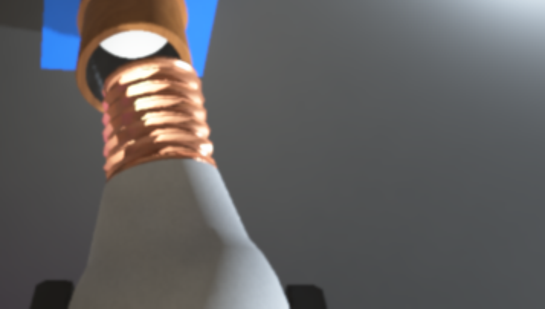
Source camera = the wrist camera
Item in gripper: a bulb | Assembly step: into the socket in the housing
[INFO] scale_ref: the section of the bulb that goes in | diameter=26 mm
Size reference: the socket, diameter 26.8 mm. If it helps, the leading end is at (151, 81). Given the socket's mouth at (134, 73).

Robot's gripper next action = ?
Tilt the bulb's tail end 20.5 deg nearer to the camera, pivoting on its leading end. Shift the bulb 4.3 mm to the left. Then guide it straight in.

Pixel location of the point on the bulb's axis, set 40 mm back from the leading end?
(169, 256)

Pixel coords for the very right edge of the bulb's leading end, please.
(194, 76)

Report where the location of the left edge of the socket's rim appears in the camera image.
(85, 77)

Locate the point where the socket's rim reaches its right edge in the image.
(183, 69)

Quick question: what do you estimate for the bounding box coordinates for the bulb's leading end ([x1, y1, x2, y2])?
[106, 56, 194, 104]

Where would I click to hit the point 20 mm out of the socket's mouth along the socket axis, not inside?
(136, 127)

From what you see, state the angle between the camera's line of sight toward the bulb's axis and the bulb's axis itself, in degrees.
59.2 deg

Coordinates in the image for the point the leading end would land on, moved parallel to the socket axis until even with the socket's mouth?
(150, 71)
